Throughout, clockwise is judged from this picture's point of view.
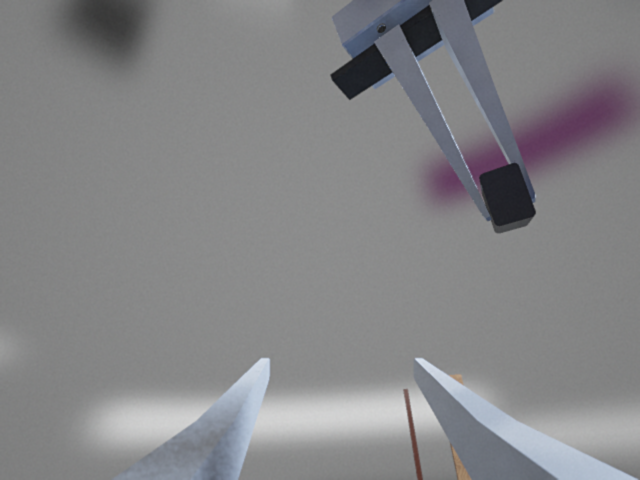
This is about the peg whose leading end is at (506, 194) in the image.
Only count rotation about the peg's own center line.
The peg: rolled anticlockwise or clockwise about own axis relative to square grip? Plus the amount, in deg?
clockwise, 6°
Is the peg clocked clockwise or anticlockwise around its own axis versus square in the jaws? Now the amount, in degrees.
clockwise, 6°
